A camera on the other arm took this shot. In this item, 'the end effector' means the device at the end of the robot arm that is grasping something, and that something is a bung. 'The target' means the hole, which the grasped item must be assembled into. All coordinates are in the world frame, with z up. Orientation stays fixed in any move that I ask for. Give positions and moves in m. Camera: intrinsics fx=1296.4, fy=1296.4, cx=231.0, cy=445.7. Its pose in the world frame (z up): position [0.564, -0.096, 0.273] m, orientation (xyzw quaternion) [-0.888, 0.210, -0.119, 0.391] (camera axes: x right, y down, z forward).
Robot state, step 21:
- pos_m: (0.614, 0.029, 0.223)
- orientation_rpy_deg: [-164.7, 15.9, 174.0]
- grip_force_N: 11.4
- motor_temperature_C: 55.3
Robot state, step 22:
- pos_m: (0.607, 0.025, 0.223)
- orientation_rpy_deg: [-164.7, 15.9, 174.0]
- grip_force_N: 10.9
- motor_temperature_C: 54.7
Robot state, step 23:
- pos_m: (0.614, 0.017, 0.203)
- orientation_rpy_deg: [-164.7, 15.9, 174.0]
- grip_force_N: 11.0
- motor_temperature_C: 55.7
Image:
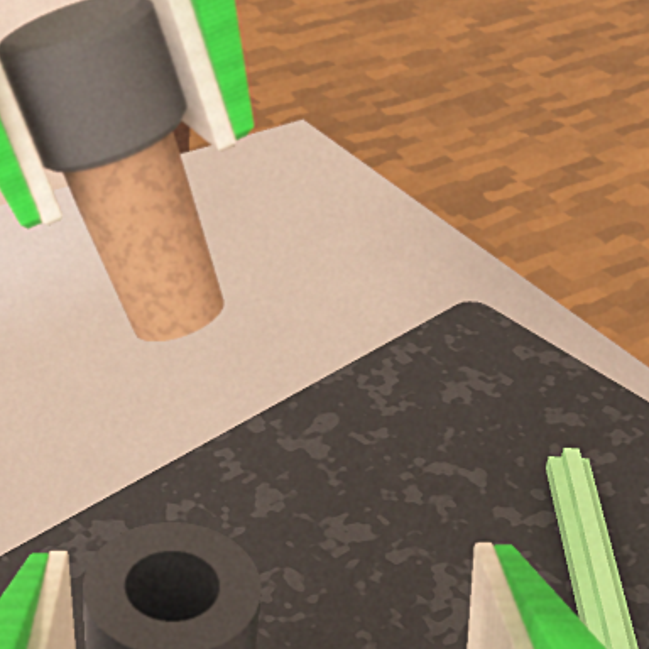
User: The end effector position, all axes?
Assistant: (0.614, 0.017, 0.203)

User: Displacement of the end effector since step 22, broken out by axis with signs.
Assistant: (0.007, -0.008, -0.020)

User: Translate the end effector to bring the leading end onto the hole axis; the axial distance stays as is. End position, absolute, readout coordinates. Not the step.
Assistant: (0.614, 0.017, 0.203)
